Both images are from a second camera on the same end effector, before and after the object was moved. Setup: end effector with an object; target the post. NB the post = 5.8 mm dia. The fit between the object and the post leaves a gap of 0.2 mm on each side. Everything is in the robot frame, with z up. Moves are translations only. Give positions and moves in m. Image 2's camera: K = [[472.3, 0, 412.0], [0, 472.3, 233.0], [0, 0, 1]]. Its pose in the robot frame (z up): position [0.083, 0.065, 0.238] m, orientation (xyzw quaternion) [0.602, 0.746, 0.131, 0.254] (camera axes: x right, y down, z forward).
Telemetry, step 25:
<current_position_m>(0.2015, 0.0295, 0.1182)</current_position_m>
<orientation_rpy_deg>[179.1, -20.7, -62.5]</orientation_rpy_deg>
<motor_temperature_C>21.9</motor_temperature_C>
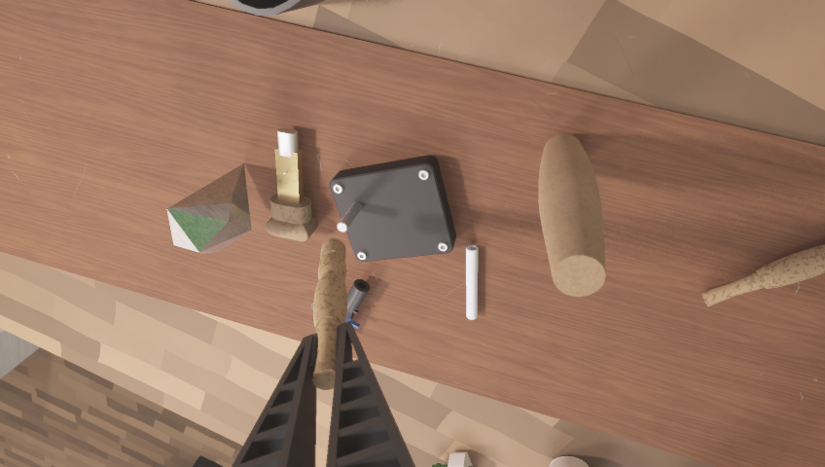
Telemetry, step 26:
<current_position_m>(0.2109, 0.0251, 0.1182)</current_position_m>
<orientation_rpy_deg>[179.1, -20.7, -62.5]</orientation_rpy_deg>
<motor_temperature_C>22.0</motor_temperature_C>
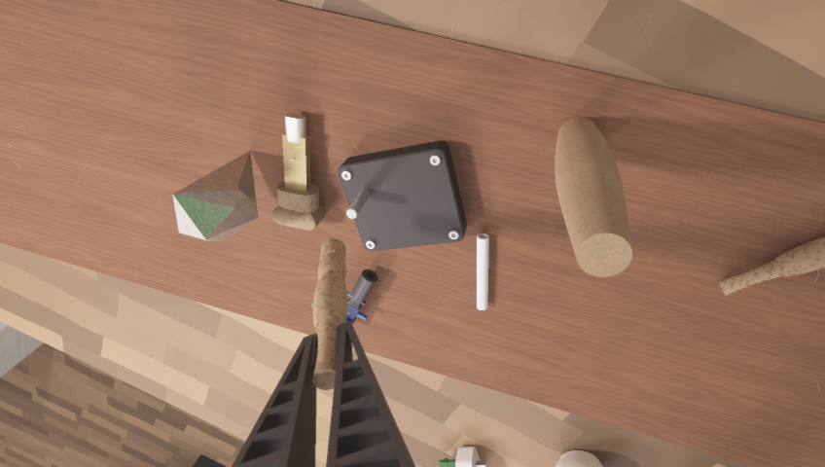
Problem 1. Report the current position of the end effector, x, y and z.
(0.2109, 0.0251, 0.1182)
